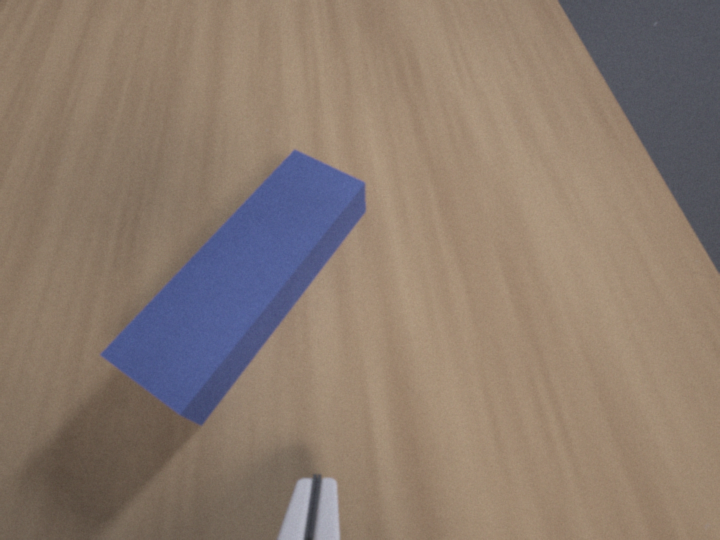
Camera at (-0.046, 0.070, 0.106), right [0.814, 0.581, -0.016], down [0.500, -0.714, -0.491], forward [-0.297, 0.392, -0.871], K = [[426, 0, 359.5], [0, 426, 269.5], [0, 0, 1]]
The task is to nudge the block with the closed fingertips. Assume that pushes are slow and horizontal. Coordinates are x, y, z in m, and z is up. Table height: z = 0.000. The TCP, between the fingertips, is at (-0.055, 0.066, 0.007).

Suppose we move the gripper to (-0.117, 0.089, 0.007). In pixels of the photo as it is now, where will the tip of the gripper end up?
(188, 266)

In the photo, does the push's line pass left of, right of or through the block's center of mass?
Left of it

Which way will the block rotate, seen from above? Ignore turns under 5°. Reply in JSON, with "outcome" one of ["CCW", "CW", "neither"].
{"outcome": "CW"}
